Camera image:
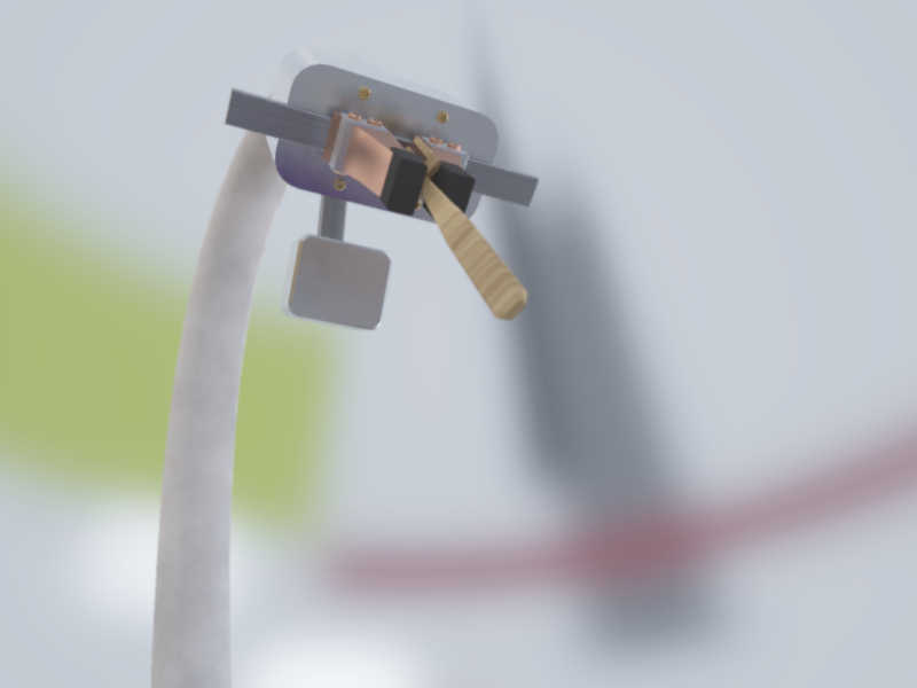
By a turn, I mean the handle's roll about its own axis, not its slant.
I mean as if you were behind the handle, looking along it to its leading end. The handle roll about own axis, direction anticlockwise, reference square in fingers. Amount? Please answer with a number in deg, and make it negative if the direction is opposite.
26
